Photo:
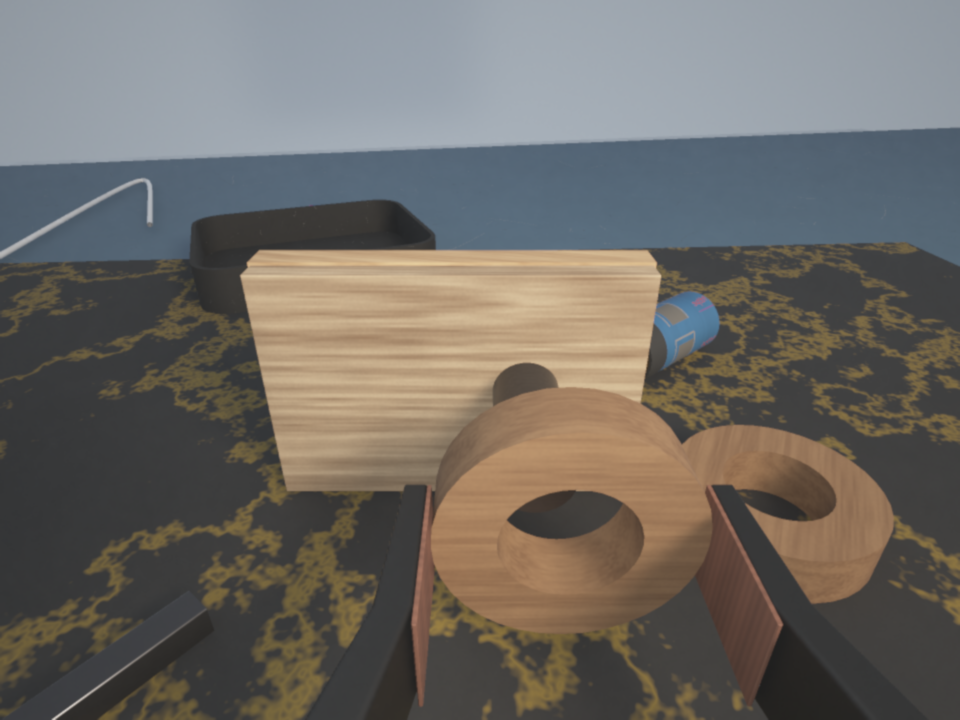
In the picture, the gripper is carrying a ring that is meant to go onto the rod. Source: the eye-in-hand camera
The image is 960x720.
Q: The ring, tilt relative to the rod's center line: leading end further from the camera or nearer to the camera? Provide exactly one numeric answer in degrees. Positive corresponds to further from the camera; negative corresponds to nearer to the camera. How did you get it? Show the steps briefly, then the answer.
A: If it were straight, the ring would be seen about 43° from end-on
It's seen about 43° from end-on
Its rear end leans 43 - 43 = 0°
Answer: 0
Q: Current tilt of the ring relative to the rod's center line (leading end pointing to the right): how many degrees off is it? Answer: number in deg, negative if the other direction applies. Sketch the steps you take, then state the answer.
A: Leading end at (560, 492)
10 mm back along its center line: (566, 525)
If it were straight, that would be at (566, 525)
The difference has a component of 0.0 px to the right
At about 4.8 px/mm, that's 0.0 / 4.8 = 0.0 mm
Its rear end leans asin(0.0 / 10) = 0° that way
Answer: 0
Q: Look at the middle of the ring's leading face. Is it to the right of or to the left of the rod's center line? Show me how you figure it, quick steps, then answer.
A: Leading end at (560, 492), rod at (537, 482)
Gap along the axis ≈ 2.4 mm
Pushed straight on, it lands at (559, 484)
Its miss has a component of 21.9 px to the right
Scale that way ≈ 4.41 px/mm
Offset = 21.9 / 4.41 = 5.0 mm
Answer: right
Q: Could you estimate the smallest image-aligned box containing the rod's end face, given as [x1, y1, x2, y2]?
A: [495, 449, 578, 512]
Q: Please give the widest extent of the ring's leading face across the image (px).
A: 252 px
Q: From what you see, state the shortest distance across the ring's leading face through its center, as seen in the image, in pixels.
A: 189 px
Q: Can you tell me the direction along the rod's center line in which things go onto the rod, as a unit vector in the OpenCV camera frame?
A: [0.00, -0.49, 0.87]
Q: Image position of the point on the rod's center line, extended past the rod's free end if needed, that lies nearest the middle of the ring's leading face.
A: (537, 489)
